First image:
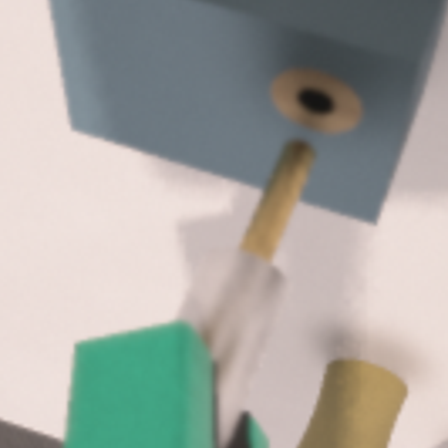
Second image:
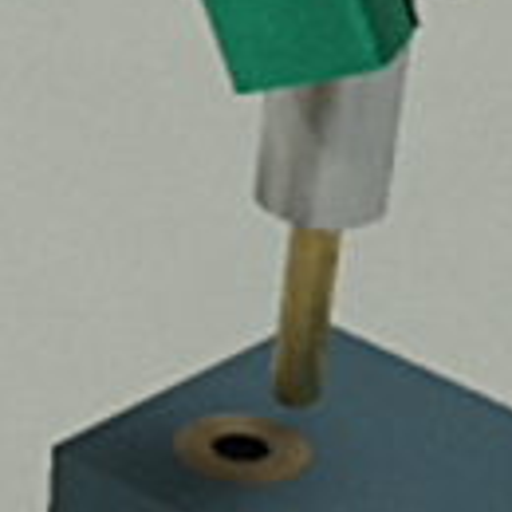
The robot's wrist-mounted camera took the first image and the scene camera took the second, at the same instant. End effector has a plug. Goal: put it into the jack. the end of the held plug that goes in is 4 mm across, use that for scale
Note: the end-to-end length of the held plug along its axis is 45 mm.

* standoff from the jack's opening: 2 mm
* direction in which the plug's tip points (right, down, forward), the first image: [0.38, -0.84, 0.39]
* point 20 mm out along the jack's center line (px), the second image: (260, 223)
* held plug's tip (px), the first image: (301, 146)
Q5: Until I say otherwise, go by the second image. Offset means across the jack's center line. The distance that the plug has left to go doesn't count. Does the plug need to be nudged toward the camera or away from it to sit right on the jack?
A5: Toward it
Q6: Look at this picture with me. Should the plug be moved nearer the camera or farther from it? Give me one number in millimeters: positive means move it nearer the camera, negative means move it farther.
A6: +4 mm
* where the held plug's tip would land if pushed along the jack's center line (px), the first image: (308, 130)
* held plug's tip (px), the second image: (293, 399)
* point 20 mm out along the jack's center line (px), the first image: (257, 246)
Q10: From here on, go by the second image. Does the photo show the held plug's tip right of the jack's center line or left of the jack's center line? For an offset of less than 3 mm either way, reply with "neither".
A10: right
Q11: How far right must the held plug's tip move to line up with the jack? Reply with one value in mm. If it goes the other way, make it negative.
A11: -4
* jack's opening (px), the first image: (316, 101)
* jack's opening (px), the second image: (241, 448)
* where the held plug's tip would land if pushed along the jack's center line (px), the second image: (291, 425)
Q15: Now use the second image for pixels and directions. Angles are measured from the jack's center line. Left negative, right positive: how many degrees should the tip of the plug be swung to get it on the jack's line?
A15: 1.7°
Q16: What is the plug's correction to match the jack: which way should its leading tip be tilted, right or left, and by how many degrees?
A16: Right, 1.7 degrees
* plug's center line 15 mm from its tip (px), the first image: (256, 252)
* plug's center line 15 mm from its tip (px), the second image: (315, 232)
